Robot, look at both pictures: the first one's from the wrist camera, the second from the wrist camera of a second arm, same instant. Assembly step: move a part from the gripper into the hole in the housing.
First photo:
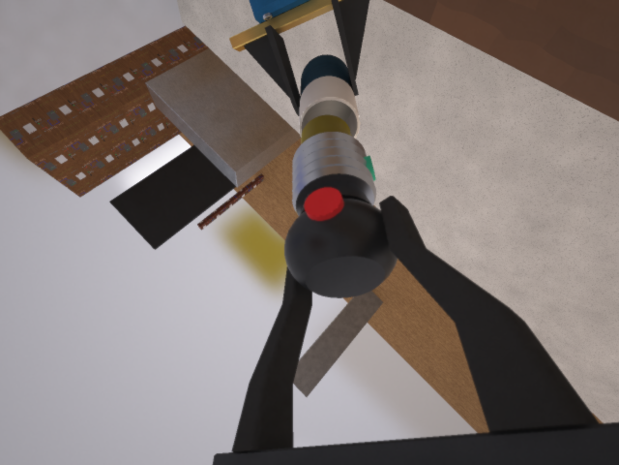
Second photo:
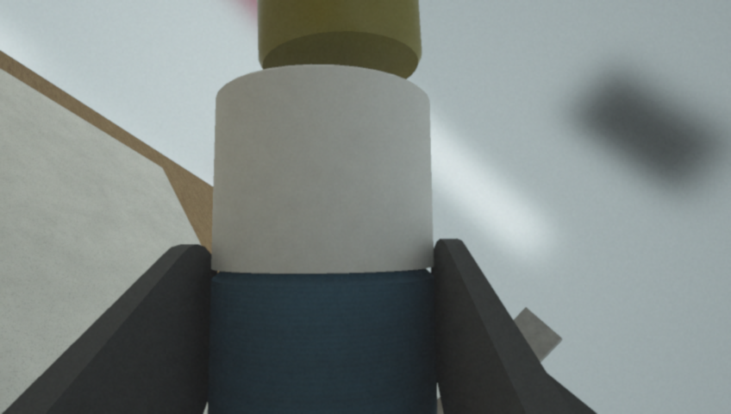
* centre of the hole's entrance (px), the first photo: (329,127)
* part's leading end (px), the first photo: (325,137)
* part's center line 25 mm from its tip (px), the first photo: (329,166)
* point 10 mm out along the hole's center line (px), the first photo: (330,138)
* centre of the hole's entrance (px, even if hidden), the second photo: (324,105)
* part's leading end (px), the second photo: (341,69)
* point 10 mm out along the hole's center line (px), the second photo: (324,45)
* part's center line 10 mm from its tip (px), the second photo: (338,10)
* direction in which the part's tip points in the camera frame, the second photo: [0.04, 0.99, -0.11]
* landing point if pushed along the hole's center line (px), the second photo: (341,107)
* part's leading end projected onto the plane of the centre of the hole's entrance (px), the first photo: (325,131)
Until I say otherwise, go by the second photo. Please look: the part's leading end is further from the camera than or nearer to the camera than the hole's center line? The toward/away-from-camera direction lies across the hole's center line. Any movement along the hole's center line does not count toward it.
further
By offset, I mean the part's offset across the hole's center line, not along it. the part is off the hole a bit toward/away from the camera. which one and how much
away, 0.9 mm
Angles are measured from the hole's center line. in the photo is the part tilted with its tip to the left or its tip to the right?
right
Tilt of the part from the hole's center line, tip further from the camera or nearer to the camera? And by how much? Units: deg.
1 degree nearer
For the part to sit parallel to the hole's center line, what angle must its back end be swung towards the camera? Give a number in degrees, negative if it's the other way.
1
